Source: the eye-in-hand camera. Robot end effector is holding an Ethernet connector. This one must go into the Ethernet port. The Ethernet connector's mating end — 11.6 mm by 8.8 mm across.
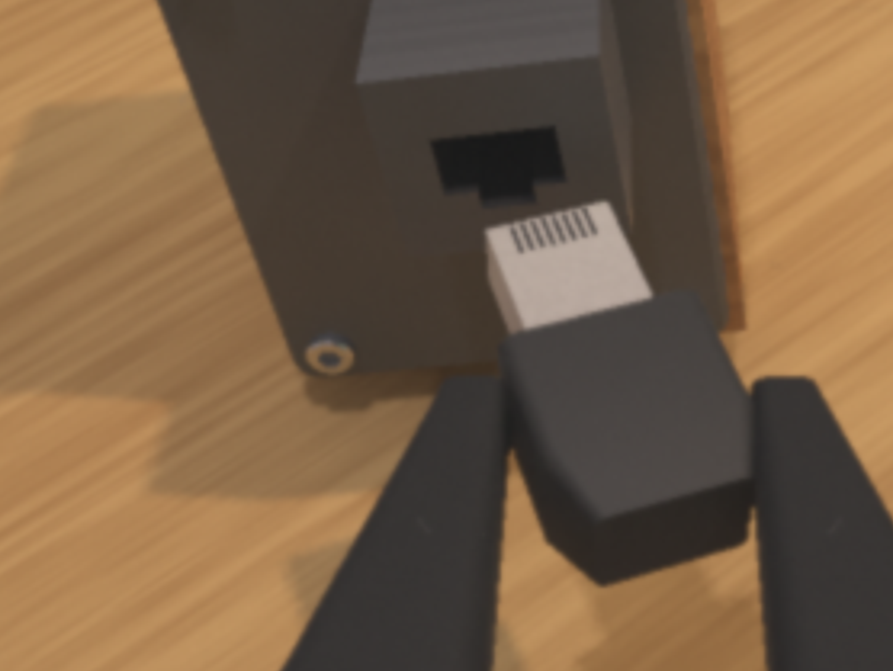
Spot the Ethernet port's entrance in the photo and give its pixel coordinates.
[498, 161]

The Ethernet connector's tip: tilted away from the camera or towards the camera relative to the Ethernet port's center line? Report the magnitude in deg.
towards, 2°

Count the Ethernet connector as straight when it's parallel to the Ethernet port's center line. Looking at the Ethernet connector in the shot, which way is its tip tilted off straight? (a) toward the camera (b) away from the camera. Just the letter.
a

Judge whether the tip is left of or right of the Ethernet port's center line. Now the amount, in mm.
right, 5 mm

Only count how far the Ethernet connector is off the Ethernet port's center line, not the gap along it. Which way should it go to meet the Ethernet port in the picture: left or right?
Left

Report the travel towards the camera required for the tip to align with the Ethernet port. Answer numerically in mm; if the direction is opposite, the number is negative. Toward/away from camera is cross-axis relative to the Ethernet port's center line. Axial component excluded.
3

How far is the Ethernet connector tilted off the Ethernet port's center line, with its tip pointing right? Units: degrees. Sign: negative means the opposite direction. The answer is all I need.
-19

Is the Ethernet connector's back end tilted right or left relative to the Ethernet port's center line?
right

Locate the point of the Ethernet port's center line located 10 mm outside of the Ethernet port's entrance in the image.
[492, 231]

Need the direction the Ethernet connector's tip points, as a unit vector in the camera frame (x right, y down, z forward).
[-0.33, -0.65, 0.69]

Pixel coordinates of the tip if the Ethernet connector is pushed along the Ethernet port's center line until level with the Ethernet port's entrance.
[549, 186]

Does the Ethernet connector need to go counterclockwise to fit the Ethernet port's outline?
Yes

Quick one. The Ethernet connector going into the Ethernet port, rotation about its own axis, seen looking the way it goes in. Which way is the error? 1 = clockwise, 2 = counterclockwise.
1
